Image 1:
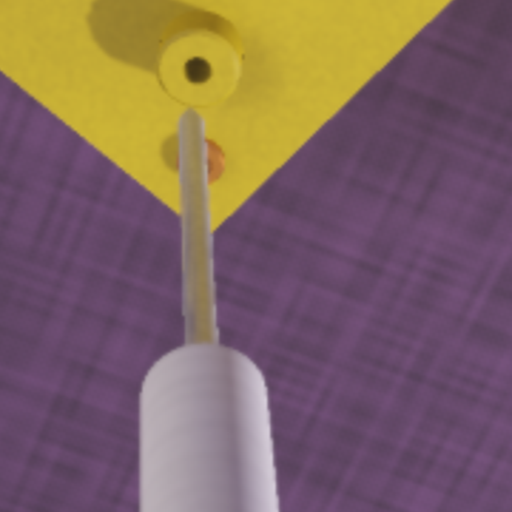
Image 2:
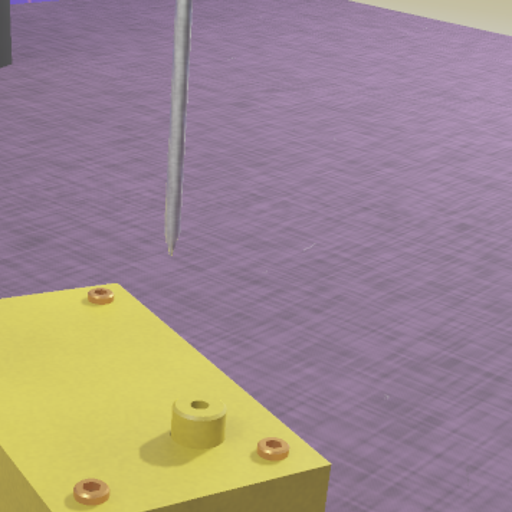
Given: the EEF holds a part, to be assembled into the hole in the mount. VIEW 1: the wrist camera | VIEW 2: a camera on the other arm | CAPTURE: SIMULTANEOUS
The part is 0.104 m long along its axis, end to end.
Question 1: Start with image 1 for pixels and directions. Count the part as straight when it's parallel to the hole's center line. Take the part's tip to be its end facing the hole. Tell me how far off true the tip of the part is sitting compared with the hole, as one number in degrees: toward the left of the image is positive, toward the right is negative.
5°
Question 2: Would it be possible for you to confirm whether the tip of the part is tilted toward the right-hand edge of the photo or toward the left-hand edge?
It is tilted toward the left-hand edge.
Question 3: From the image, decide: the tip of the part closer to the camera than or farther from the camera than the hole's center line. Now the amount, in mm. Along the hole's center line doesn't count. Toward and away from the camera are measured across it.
closer, 5.1 mm
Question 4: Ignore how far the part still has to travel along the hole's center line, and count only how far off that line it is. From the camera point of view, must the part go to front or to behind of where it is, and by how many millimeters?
To behind, 5.1 mm
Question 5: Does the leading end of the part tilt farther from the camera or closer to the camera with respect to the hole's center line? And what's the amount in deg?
farther, 2°
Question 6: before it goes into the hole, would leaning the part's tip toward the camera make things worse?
no
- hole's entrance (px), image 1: [197, 70]
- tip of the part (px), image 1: [190, 108]
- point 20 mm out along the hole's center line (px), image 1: [178, 177]
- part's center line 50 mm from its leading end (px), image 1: [208, 487]
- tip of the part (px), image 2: [170, 256]
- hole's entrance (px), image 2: [199, 404]
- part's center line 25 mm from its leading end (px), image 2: [182, 31]
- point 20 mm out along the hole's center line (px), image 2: [208, 256]
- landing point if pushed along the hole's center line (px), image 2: [165, 394]
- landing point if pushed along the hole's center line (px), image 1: [207, 13]
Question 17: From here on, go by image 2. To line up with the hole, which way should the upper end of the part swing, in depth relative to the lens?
Toward the lens
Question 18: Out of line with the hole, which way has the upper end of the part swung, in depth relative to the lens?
Away from the lens
